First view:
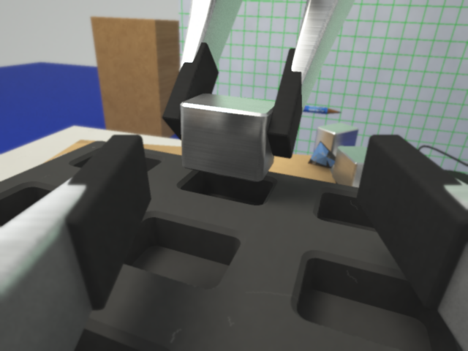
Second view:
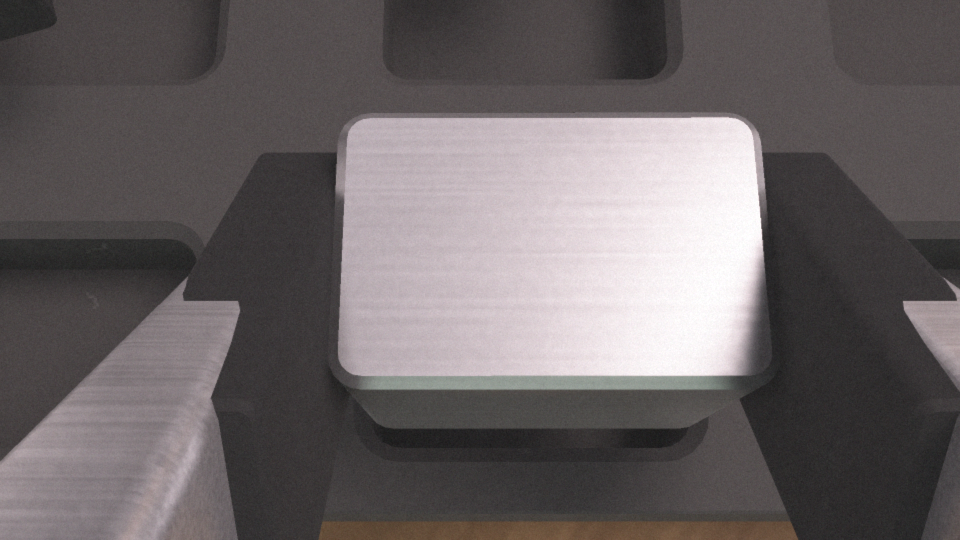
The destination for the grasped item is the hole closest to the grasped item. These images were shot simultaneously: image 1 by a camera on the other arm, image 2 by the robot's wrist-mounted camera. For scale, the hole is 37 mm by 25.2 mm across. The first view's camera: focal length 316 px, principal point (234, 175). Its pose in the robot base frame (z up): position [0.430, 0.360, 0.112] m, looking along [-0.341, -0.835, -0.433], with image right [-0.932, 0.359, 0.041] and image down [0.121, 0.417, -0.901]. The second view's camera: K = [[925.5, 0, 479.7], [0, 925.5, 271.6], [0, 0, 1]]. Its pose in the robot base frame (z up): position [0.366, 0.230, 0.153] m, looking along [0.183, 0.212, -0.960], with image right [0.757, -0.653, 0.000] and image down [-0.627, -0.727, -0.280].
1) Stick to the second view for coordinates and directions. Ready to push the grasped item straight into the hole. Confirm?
Yes. It's lined up and straight, so guide it straight in.
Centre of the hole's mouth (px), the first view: (228, 182)
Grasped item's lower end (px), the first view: (228, 165)
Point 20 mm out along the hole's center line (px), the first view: (229, 140)
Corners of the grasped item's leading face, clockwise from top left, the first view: (182, 167), (204, 150), (272, 163), (259, 182)
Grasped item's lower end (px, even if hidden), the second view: (534, 320)
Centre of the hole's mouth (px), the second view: (530, 336)
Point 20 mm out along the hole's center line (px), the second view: (540, 292)
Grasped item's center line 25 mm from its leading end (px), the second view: (550, 250)
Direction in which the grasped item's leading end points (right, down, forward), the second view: [0.00, 0.28, 0.96]
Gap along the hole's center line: 8.4 mm
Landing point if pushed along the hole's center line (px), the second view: (530, 336)
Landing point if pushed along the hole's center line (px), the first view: (228, 182)
